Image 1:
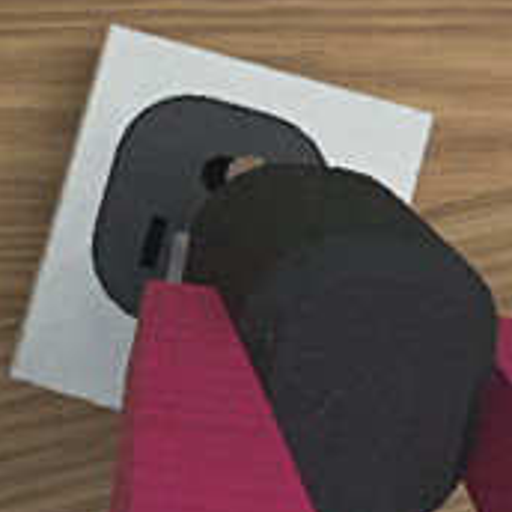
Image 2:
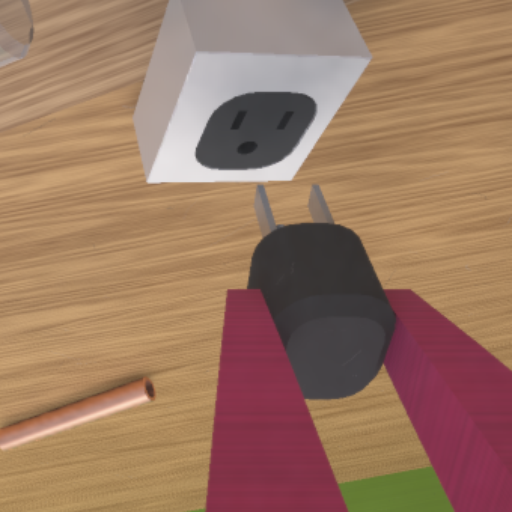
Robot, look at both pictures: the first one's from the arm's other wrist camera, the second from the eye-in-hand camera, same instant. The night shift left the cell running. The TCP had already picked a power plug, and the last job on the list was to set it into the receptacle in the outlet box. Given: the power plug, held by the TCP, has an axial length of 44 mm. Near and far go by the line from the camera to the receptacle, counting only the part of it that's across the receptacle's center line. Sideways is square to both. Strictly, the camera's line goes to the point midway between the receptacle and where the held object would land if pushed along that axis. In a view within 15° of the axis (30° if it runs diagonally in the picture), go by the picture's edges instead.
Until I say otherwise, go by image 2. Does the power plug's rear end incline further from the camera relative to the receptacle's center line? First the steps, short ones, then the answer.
If it were straight, the power plug would be seen about 61° from end-on
It's seen about 40° from end-on
Its rear end leans 61 - 40 = 21° nearer to the camera, so its leading end points further from the camera
So: no
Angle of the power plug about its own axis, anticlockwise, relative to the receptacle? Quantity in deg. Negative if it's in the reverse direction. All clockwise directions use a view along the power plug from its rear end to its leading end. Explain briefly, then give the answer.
Across its leading end, its midline runs from (252, 211) to (312, 211)
Matched to the receptacle, that would run from (253, 207) to (310, 215)
So it's rolled about 9° anticlockwise
So: 9
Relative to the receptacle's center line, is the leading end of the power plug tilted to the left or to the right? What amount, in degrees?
right, 1 degree
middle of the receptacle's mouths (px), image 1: (210, 218)
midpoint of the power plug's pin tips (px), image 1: (237, 222)
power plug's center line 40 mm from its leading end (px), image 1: (351, 383)
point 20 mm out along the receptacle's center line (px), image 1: (232, 221)
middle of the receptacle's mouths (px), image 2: (254, 133)
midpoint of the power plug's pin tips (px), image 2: (282, 211)
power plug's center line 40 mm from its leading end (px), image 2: (325, 342)
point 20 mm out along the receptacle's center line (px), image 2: (277, 197)
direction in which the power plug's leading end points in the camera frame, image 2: [0.00, -0.58, 0.82]
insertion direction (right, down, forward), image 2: [-0.15, -0.80, 0.58]
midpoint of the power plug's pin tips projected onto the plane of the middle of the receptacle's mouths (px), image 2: (254, 133)
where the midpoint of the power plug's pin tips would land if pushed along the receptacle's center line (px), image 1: (210, 219)
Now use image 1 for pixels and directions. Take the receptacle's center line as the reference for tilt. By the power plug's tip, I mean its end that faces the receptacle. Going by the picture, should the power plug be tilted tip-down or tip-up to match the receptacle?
tip-down
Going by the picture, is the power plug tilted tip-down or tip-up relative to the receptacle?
tip-up
